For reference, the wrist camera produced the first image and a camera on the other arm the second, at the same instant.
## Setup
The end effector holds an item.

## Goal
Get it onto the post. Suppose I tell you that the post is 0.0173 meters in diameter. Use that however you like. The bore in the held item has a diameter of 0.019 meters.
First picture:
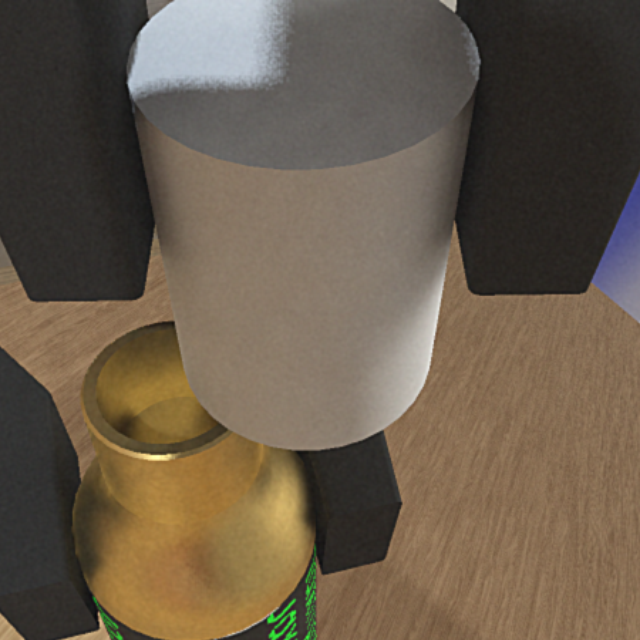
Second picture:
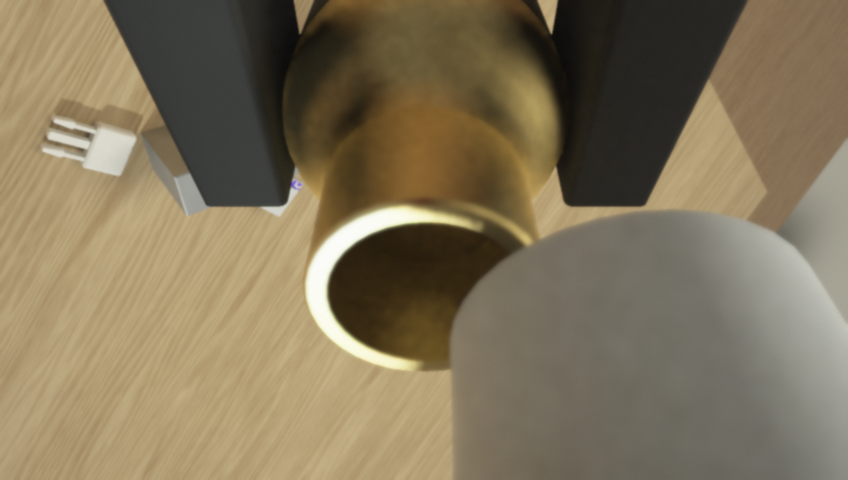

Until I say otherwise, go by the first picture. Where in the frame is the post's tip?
(168, 383)

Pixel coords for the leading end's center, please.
(306, 345)

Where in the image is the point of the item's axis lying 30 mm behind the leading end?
(302, 79)

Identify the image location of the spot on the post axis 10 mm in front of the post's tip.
(154, 313)

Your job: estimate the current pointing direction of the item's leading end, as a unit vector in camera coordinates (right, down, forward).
[0.03, 0.64, 0.77]

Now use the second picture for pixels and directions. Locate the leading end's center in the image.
(624, 339)

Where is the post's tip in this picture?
(425, 298)

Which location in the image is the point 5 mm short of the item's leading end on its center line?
(643, 403)

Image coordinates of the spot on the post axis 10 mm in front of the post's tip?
(425, 424)

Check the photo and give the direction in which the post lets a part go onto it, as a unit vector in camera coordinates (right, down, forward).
[0.00, -0.64, 0.77]

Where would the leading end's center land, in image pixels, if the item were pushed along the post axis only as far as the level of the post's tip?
(615, 309)

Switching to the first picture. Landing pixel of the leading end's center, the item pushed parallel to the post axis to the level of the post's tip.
(306, 363)

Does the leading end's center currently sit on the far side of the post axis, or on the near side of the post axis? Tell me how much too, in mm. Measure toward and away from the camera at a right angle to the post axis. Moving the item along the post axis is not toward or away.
far side, 1 mm

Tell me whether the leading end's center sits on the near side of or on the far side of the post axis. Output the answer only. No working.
far side

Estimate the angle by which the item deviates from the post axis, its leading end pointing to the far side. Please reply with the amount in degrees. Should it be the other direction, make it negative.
3

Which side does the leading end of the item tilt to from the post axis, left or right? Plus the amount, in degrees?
0°

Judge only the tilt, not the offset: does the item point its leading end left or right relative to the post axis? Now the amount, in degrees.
0°

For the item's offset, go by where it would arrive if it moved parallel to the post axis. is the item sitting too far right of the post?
yes

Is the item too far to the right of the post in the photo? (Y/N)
Y
